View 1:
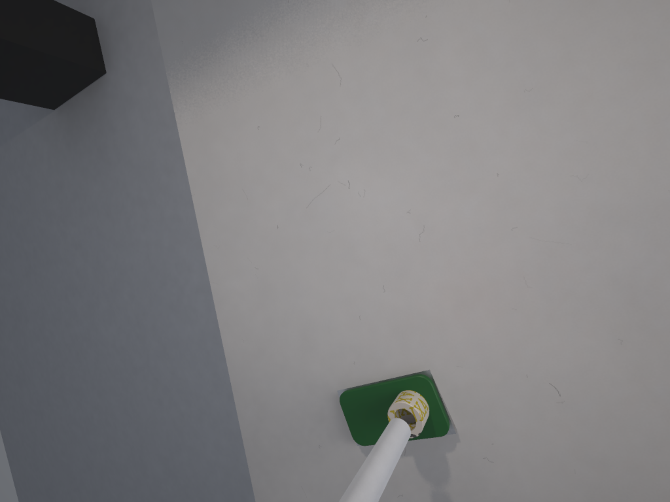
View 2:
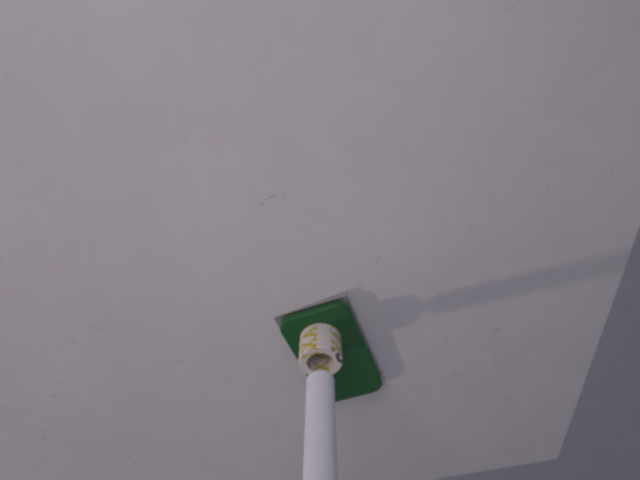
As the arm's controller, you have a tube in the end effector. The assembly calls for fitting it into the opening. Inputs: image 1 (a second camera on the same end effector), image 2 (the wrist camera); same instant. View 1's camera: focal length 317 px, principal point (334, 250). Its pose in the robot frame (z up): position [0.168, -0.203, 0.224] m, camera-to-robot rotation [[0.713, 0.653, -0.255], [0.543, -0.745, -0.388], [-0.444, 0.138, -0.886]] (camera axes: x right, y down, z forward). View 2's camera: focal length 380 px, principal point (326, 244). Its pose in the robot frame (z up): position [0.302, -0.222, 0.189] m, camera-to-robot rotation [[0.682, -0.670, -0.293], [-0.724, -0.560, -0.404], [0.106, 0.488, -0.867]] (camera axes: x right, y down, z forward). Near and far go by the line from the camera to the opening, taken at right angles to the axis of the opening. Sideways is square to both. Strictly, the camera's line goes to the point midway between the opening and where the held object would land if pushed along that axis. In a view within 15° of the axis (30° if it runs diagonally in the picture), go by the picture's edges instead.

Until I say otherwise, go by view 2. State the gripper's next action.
It's lined up and straight, so guide it straight in.
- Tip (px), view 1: (399, 429)
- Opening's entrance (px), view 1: (404, 420)
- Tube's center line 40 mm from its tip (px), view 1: (370, 480)
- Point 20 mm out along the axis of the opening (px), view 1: (393, 440)
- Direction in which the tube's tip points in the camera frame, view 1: [0.48, -0.05, 0.88]
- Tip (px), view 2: (320, 380)
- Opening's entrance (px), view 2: (320, 362)
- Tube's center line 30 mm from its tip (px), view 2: (320, 446)
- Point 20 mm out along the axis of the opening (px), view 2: (320, 400)
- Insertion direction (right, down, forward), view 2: [-0.01, -0.52, 0.85]
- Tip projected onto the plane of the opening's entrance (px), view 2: (320, 362)
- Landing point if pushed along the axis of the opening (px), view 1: (404, 420)
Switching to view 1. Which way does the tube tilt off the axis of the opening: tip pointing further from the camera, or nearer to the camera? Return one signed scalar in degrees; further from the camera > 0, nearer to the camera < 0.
0
